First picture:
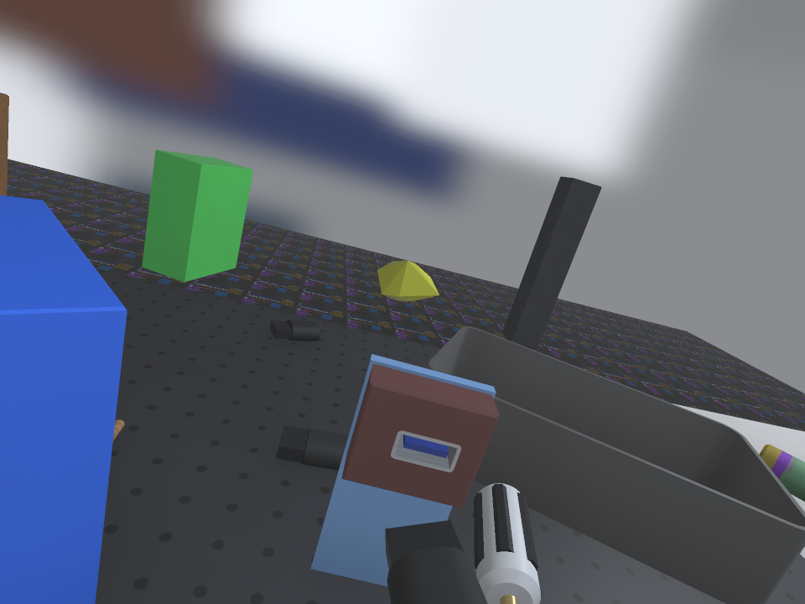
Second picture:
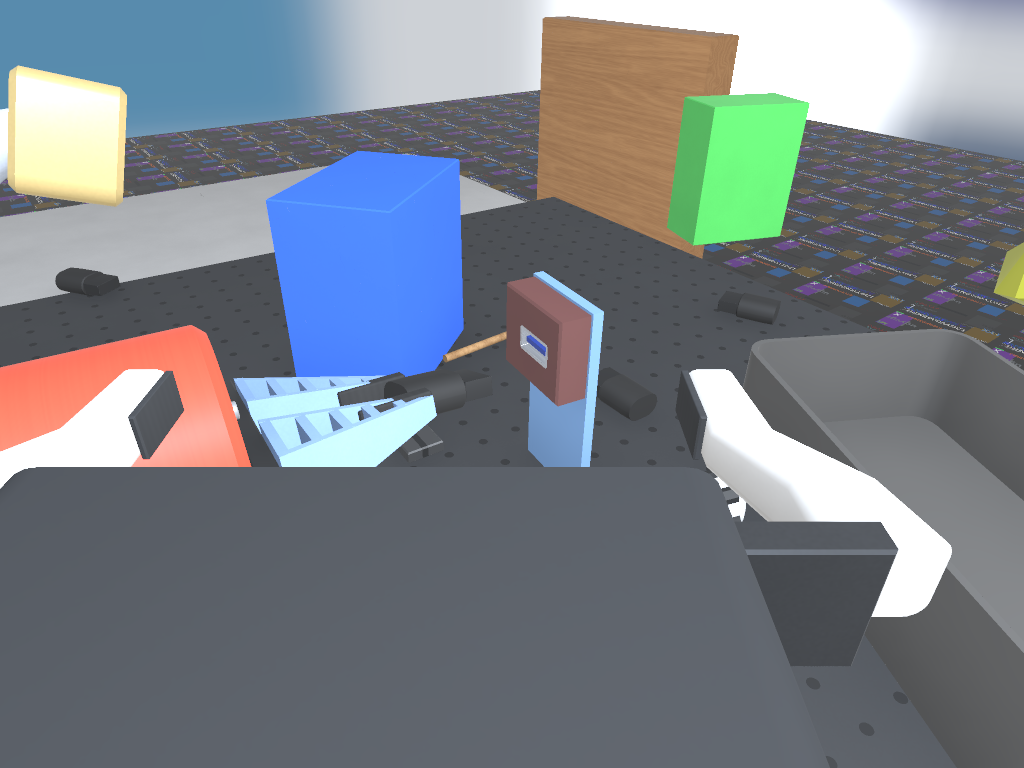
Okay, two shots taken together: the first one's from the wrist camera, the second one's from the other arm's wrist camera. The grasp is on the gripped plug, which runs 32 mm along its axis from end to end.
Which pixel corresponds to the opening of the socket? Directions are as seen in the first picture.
(425, 451)
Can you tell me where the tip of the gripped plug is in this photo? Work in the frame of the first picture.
(418, 535)
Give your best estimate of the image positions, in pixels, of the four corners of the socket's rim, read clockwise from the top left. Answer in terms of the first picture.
(401, 433), (457, 448), (449, 469), (394, 455)
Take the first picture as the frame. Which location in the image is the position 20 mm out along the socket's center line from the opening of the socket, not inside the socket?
(429, 502)
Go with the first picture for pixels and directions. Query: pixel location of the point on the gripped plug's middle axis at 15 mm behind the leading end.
(433, 586)
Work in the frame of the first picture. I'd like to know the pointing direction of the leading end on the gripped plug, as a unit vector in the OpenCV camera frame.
[-0.17, -0.20, 0.96]
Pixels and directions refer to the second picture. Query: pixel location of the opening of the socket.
(533, 346)
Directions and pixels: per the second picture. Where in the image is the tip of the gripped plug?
(478, 381)
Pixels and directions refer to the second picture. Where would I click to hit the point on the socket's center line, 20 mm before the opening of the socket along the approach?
(483, 359)
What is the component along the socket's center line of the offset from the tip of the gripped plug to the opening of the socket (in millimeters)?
21.7 mm
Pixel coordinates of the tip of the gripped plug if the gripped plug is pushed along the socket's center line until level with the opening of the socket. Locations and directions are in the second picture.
(532, 366)
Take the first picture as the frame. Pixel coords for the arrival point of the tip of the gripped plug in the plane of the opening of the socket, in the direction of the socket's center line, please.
(416, 475)
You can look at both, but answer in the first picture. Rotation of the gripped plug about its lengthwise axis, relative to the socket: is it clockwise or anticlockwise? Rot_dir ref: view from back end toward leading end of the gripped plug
anticlockwise
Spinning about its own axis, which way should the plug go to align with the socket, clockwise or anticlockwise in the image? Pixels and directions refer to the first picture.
It should go clockwise.
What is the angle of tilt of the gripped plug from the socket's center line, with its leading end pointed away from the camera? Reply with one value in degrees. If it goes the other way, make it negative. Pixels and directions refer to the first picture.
4
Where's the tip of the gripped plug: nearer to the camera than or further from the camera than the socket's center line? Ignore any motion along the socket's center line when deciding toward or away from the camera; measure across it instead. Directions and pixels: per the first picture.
further
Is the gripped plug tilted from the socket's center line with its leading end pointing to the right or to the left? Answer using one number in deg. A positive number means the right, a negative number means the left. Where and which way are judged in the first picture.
-11
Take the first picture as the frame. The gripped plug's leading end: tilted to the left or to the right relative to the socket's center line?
left
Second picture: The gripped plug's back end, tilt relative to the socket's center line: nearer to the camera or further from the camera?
nearer
